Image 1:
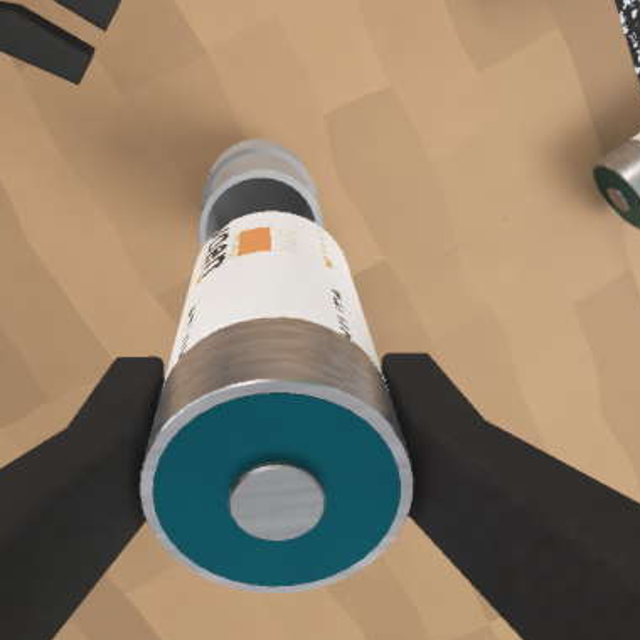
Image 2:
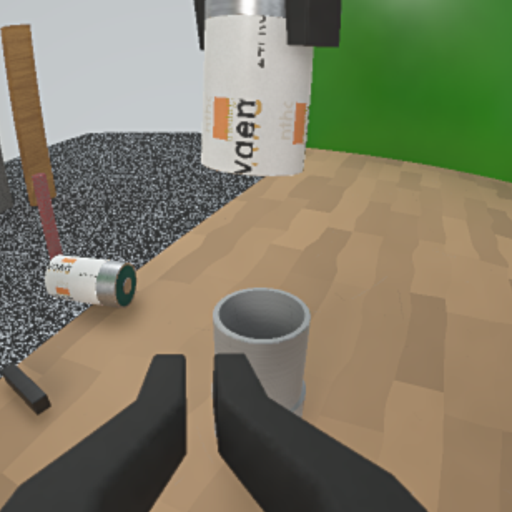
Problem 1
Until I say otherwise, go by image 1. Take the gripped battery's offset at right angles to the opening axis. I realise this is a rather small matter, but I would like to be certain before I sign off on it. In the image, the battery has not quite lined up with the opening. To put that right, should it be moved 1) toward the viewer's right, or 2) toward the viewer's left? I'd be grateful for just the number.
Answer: 2

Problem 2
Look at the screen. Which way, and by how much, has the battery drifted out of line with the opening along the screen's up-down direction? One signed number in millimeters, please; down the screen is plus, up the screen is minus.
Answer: -3 mm

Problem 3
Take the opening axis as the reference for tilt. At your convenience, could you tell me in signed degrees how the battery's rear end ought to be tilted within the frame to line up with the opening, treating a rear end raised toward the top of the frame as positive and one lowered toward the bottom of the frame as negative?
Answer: +5°

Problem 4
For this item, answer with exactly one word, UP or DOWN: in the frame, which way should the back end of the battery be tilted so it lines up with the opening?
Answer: UP
